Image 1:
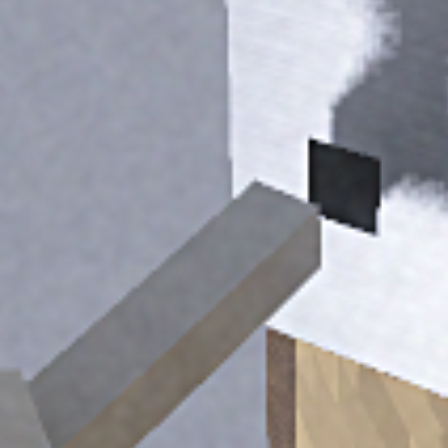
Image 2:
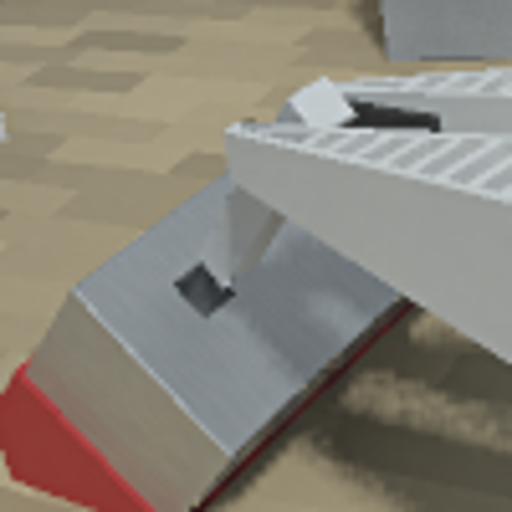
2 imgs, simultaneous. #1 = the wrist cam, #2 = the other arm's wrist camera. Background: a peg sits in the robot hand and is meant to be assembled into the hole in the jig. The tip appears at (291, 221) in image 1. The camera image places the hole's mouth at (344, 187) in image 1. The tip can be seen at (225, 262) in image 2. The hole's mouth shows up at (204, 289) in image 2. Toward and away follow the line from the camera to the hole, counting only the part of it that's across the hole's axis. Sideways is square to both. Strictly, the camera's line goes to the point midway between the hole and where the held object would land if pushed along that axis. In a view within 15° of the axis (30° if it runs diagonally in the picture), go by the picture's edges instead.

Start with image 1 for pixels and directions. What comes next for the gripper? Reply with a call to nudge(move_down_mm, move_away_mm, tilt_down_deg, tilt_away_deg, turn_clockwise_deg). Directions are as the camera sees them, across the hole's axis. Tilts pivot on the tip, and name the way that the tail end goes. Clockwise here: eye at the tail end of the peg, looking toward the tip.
nudge(0.1, 0.3, -8, -7, -5)
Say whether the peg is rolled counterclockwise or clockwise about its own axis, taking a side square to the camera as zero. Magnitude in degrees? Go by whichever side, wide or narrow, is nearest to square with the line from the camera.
counterclockwise, 35.7°
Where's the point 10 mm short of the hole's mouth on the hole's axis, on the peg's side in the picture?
(281, 228)
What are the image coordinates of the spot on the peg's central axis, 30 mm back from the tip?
(76, 420)
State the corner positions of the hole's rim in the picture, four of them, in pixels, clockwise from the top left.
(309, 137), (380, 159), (378, 237), (309, 213)
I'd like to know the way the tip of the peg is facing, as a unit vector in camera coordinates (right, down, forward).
[0.71, -0.53, 0.47]
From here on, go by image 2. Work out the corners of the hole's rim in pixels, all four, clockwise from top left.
(172, 284), (202, 259), (235, 294), (205, 319)
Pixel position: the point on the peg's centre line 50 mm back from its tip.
(321, 109)
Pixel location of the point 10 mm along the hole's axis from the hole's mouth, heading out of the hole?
(226, 258)
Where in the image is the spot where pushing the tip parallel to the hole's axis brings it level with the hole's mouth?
(206, 289)
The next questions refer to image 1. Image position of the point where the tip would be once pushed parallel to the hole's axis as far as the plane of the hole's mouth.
(345, 185)
